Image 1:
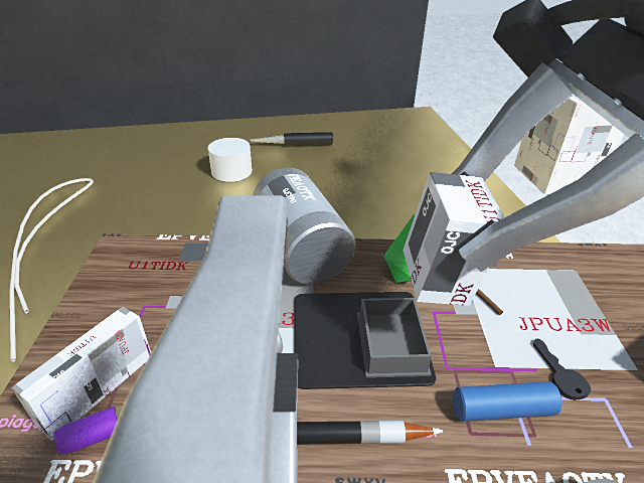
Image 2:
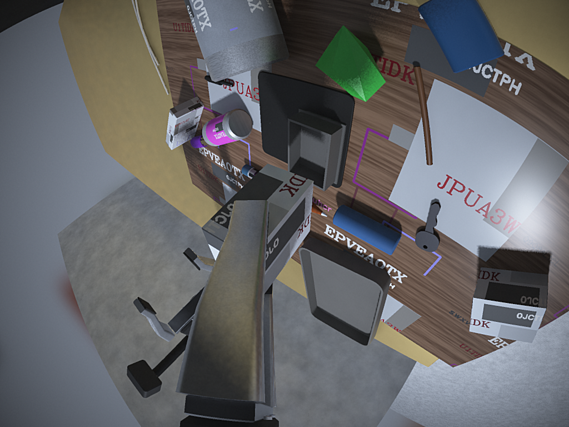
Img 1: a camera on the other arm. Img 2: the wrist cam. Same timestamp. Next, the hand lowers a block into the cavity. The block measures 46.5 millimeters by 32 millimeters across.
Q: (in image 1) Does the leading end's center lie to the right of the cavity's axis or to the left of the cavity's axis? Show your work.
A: Leading end at (434, 276), cavity at (394, 325)
Gap along the axis ≈ 45.1 mm
Pushed straight in, it lands at (423, 326)
Its miss has a component of 28.7 px to the right
Scale that way ≈ 1.5 px/mm
Offset = 28.7 / 1.5 = 19.1 mm
Answer: right
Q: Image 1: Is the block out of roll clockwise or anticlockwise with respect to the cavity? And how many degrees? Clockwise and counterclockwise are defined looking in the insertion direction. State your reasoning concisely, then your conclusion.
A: Across its leading end, its midline runs from (410, 274) to (458, 278)
Matched to the cavity, that would run from (410, 274) to (458, 278)
So it's rolled about 0°
Answer: 0°
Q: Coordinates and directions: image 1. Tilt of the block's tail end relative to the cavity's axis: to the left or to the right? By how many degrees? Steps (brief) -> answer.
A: Leading end at (434, 276)
50 mm back along its center line: (461, 211)
If it were straight, that would be at (448, 209)
The difference has a component of 12.7 px to the right
At about 1.86 px/mm, that's 12.7 / 1.86 = 6.8 mm
Its tail end leans asin(6.8 / 50) = 8° that way, so its leading end points to the left
Answer: right, 8°
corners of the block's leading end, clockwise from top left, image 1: (403, 251), (449, 255), (468, 305), (417, 301)
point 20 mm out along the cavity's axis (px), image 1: (397, 304)
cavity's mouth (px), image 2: (307, 155)
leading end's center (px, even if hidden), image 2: (290, 198)
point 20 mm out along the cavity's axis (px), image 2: (291, 167)
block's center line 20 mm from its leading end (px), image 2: (273, 218)
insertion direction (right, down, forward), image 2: [0.64, -0.57, 0.52]
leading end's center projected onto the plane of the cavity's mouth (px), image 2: (327, 166)
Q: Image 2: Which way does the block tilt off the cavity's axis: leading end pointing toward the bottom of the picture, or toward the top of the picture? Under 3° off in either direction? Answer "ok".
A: up
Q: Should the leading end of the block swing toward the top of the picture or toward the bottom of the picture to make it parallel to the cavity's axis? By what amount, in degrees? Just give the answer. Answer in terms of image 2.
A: down, 7°
